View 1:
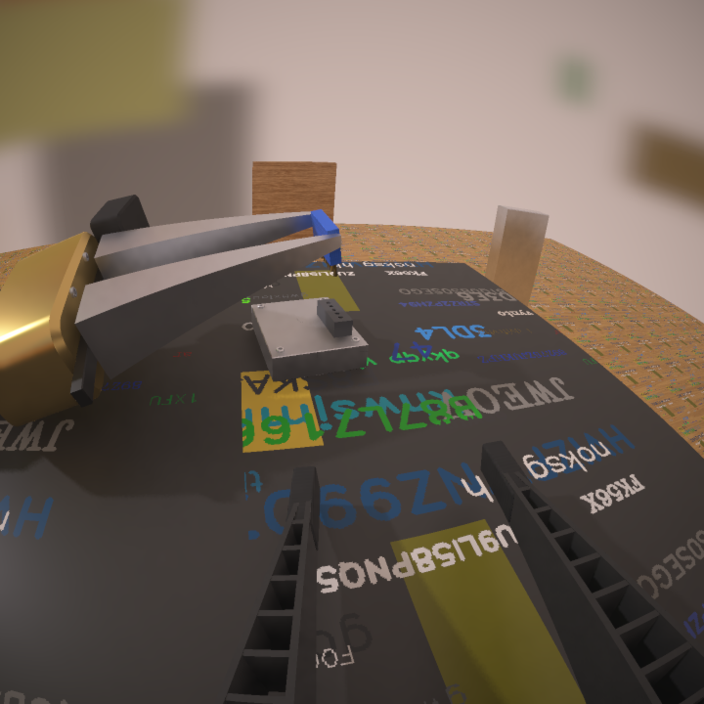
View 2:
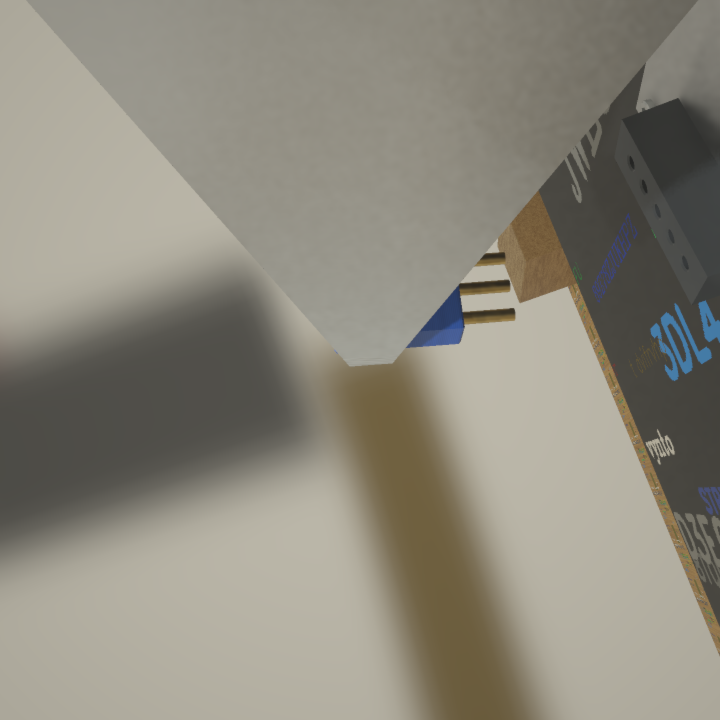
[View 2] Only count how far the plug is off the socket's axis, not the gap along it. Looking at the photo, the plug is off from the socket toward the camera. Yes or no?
Yes

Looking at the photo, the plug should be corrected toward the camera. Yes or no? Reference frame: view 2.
No

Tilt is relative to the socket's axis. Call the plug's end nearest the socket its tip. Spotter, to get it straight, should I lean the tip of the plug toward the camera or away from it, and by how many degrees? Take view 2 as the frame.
Toward the camera, 6°

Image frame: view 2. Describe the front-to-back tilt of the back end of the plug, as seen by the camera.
Leaning toward the camera

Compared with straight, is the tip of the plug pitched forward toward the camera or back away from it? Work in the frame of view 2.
The tip is pitched back away from the camera.

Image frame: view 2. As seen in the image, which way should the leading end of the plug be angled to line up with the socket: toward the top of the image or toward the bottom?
top

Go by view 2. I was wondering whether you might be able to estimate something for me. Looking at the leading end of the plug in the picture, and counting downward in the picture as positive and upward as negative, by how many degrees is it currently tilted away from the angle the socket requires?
+15°

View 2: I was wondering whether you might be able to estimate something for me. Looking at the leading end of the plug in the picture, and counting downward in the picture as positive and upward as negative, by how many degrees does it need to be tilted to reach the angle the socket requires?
-15°

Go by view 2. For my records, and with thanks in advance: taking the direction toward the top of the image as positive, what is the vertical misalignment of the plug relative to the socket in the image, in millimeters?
+1.3 mm
